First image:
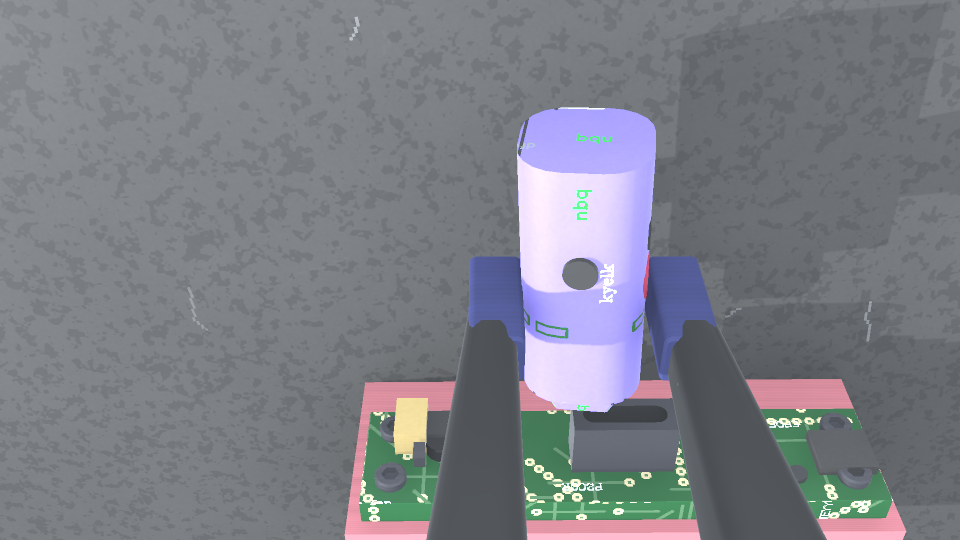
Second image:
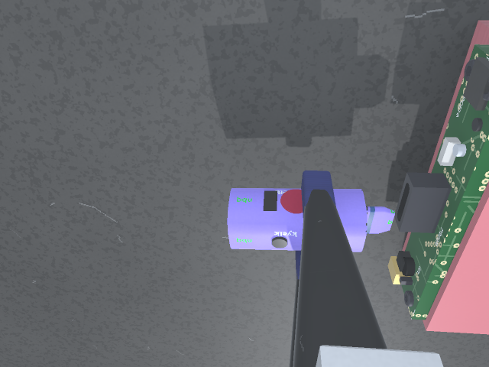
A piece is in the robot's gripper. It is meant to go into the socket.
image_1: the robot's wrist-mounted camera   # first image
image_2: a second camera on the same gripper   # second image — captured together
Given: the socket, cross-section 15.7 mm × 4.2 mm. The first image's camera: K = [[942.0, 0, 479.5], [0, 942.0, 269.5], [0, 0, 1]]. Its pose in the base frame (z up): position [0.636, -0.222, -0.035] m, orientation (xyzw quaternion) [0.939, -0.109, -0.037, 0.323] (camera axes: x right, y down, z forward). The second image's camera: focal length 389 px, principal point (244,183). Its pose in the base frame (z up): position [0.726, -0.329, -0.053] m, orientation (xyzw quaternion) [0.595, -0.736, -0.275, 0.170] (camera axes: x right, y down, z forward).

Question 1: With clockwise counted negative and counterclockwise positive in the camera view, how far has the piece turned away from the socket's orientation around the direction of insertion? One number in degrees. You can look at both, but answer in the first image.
-8.8°

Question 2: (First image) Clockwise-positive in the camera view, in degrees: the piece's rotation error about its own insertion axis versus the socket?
8.8°

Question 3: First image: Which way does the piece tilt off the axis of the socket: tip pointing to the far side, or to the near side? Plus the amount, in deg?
Near side, 0.2°

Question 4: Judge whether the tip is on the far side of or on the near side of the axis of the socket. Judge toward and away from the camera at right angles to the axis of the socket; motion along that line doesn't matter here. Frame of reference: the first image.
Near side

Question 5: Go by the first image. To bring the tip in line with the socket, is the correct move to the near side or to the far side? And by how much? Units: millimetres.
Far side, 1.6 mm

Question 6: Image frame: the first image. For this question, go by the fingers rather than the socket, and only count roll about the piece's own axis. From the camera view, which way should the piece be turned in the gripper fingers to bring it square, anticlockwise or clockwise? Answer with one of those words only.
anticlockwise

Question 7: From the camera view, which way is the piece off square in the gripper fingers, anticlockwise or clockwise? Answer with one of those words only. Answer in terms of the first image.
clockwise

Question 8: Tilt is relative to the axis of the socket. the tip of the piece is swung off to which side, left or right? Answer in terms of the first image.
right
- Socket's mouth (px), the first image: (625,414)
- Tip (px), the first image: (581,407)
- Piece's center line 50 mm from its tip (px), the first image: (586,176)
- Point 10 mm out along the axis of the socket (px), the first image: (630,375)
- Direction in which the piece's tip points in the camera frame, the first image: [0.05, 0.79, 0.61]
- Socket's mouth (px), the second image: (403,202)
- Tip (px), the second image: (391,220)
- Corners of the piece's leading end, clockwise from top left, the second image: (394,209), (395,213), (389,231), (388,227)
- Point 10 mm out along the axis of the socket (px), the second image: (372,201)
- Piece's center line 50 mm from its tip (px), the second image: (249,218)
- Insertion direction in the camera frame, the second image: [1.00, 0.03, -0.07]
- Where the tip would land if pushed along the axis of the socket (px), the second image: (397,220)
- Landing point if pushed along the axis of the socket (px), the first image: (581,414)
